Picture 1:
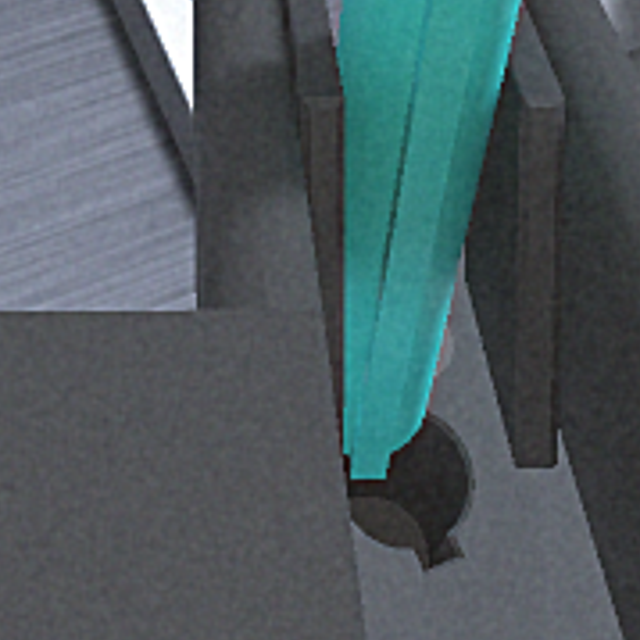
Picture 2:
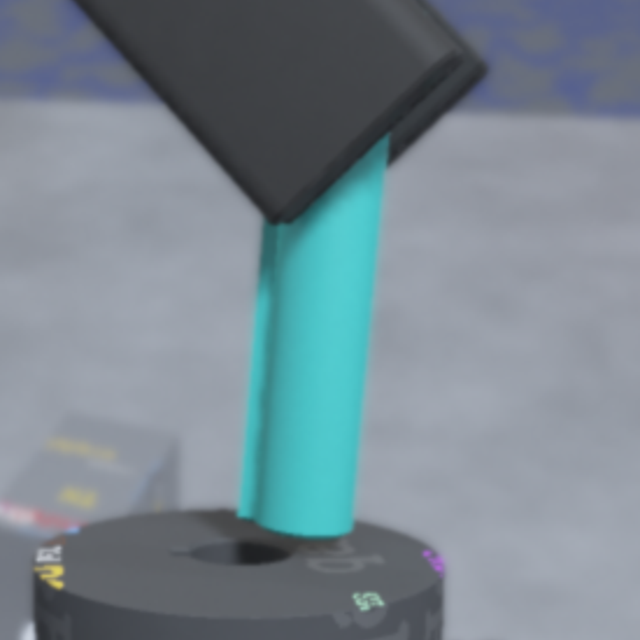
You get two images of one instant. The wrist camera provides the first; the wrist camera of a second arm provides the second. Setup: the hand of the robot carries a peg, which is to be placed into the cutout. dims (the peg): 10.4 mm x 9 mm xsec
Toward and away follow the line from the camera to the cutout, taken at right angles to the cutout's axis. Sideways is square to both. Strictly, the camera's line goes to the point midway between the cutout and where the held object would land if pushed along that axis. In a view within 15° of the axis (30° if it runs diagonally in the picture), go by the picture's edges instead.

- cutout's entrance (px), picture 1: [403, 478]
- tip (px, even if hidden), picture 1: [362, 395]
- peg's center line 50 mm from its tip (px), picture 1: [415, 81]
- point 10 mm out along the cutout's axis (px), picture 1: [418, 442]
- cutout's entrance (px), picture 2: [239, 550]
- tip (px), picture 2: [302, 528]
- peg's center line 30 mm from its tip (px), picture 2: [331, 201]
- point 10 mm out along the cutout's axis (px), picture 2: [240, 443]
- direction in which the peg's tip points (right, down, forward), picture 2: [-0.06, 0.99, 0.15]
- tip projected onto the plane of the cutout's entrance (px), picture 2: [302, 548]
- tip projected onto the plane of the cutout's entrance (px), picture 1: [360, 402]
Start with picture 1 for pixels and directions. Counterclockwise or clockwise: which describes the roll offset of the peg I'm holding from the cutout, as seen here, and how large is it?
Clockwise, 22°.
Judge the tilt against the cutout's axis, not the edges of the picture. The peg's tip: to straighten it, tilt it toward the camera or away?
Away, by 3°.
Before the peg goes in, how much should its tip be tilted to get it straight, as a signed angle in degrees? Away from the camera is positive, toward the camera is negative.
+3°
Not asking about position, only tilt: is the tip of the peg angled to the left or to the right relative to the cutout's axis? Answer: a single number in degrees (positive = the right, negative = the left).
3
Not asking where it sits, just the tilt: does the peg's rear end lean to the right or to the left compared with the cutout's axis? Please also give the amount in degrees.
left, 3°
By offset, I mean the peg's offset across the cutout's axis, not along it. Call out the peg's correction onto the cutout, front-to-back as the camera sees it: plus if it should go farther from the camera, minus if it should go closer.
-4 mm
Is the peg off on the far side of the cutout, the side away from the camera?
Yes
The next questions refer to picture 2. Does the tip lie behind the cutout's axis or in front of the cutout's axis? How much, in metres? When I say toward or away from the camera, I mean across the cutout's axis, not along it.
behind, 0.001 m
